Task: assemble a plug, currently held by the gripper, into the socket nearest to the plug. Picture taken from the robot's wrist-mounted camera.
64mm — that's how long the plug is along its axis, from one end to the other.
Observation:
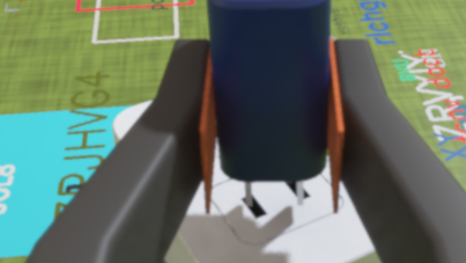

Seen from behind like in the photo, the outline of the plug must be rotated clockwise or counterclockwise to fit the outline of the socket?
counterclockwise

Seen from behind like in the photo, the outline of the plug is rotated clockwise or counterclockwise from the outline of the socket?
clockwise

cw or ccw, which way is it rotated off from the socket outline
cw

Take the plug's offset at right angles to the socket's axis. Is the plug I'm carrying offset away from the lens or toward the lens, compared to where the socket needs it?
It's offset toward the lens.

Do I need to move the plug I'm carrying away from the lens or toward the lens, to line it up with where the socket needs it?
I need to move it away from the lens.
